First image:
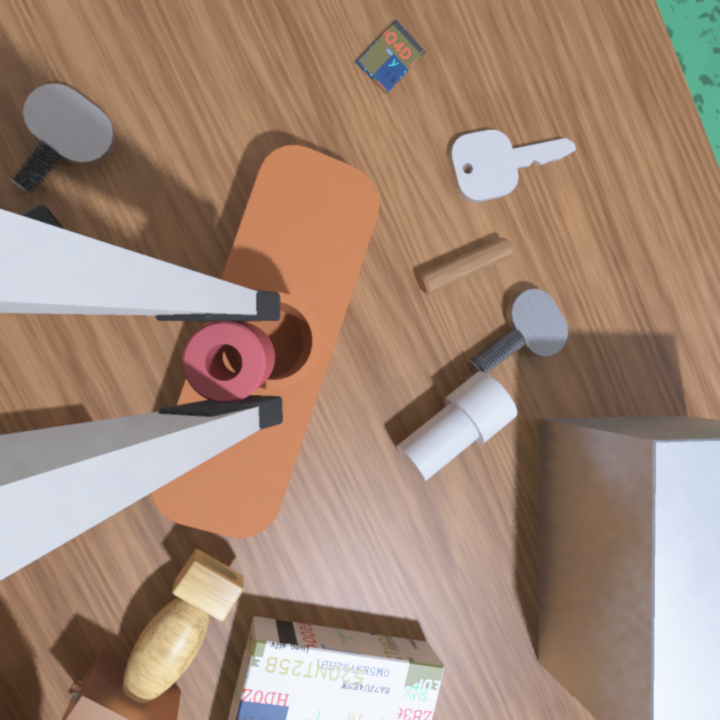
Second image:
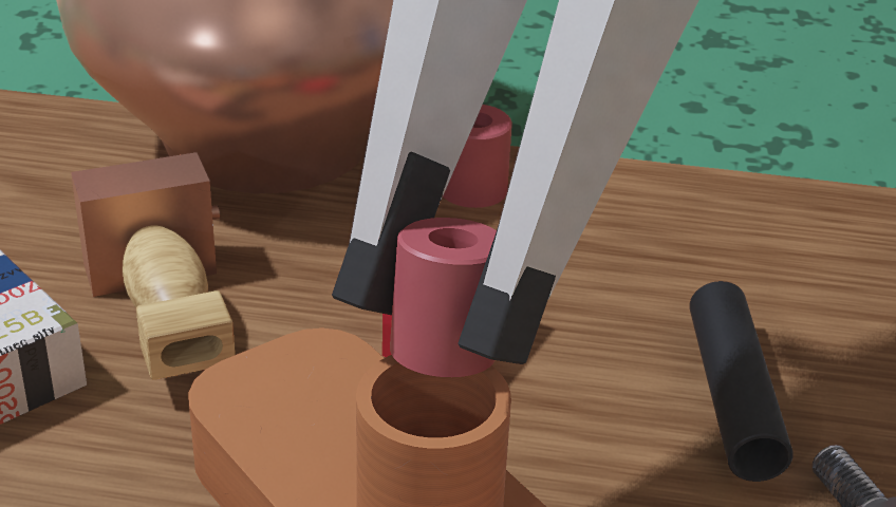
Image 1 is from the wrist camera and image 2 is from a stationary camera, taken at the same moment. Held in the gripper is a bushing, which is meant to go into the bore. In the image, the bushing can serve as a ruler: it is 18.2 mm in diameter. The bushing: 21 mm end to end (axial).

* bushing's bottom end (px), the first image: x=239, y=357
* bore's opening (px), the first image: x=273, y=340
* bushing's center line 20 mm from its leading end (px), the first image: x=224, y=362
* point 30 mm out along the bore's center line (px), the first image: x=283, y=336
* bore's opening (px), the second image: x=433, y=395
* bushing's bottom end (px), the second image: x=443, y=350
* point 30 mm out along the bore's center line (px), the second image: x=438, y=246
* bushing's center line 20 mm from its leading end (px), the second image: x=452, y=244
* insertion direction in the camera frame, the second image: [-0.03, 0.82, 0.57]
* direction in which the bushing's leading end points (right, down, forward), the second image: [-0.08, 0.91, 0.41]
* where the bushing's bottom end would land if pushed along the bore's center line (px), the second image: x=442, y=358
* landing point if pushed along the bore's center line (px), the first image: x=239, y=357

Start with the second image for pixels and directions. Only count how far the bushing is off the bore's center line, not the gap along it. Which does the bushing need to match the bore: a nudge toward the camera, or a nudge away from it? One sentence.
It needs a nudge toward the camera.

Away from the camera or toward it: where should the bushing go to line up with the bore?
Toward it

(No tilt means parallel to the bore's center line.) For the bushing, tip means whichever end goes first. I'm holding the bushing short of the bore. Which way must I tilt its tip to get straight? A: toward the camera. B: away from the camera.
B

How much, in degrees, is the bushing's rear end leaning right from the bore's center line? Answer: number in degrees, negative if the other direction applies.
3

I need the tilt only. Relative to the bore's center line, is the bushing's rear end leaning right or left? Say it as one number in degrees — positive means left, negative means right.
-3

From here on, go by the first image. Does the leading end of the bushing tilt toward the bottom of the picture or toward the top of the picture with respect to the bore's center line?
up

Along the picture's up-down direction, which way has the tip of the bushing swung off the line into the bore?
Upward
